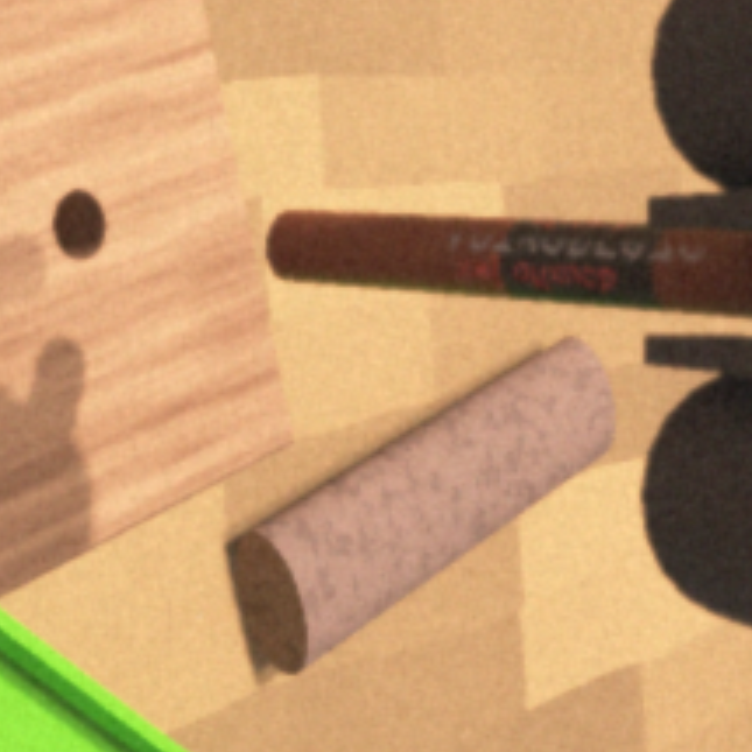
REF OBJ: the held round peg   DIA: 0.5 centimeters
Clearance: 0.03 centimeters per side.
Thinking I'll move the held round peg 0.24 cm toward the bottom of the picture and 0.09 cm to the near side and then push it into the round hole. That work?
No. That move goes the wrong way. Tilt the held round peg's rear end 4.7° toward the top of the picture and 2.5° to the far side, pivoting on its tip. Move the held round peg 0.24 cm toward the top of the picture and 0.09 cm to the near side. Then push it straight in.
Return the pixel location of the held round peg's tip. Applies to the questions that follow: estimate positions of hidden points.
(285, 245)
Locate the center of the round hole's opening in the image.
(79, 225)
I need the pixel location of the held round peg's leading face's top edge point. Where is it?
(285, 215)
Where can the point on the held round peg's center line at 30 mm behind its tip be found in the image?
(684, 269)
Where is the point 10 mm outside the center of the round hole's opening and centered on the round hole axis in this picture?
(173, 218)
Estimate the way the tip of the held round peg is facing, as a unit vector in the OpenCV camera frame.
[-0.63, -0.06, 0.77]
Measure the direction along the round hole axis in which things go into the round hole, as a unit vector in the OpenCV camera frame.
[-0.66, 0.03, 0.75]
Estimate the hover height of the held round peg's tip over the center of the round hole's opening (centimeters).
1.96 cm
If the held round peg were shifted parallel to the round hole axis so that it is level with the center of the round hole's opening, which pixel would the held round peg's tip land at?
(89, 255)
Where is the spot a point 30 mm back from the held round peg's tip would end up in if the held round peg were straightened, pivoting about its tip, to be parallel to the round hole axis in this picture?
(696, 223)
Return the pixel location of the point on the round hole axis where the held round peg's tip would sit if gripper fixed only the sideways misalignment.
(275, 211)
